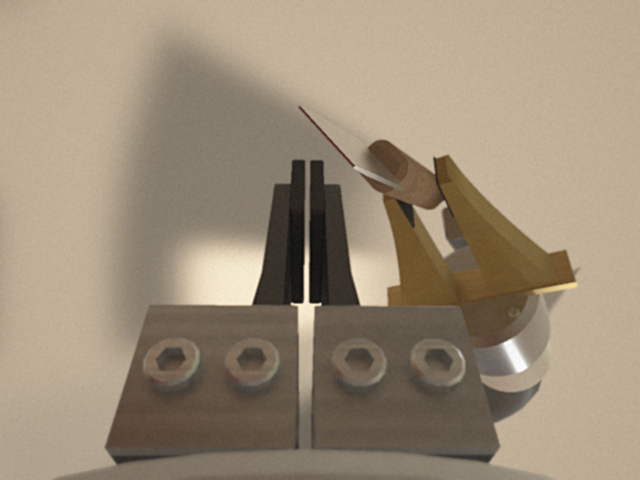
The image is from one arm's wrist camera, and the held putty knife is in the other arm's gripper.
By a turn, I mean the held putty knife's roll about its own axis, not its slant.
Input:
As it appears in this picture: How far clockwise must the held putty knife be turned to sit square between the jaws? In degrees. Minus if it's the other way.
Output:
29

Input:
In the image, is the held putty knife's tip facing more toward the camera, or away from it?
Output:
toward

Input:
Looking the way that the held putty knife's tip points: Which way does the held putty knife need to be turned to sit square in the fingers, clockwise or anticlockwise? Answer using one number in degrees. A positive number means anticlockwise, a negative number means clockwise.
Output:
29

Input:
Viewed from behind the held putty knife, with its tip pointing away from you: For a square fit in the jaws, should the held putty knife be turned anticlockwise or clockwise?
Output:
anticlockwise
